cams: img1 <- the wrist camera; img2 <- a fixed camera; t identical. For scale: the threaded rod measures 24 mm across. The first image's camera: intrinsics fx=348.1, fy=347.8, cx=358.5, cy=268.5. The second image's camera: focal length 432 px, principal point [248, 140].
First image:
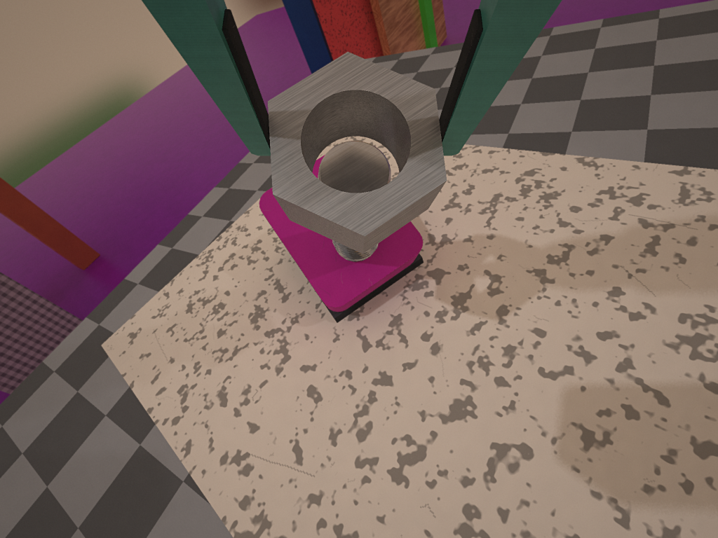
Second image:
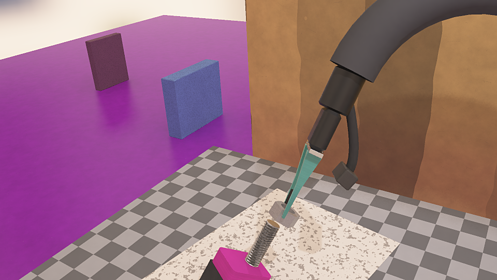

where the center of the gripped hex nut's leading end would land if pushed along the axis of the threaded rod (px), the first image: [356, 192]
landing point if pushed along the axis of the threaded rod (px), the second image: [277, 225]

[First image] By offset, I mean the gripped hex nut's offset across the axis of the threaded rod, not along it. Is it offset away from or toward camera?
Toward

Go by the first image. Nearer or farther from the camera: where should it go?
farther
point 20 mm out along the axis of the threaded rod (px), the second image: [279, 212]
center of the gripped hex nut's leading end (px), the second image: [280, 219]
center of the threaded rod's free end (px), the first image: [354, 172]
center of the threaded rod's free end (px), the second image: [273, 223]

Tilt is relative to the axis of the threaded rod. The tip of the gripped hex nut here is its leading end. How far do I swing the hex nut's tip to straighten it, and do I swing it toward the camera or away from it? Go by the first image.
4°, toward the camera

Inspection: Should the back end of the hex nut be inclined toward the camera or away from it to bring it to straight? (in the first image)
The back end should be inclined 4° away from the camera.
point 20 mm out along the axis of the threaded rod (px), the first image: [354, 134]
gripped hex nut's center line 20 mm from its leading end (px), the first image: [355, 141]
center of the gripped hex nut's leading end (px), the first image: [355, 177]
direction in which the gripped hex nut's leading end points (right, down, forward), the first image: [-0.01, 0.14, 0.99]

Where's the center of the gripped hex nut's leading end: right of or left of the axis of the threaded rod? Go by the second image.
right

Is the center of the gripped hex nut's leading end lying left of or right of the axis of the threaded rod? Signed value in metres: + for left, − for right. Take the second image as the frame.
-0.0068

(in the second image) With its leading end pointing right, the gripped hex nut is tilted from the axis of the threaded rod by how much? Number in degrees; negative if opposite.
-4

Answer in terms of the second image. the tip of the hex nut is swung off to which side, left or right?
left
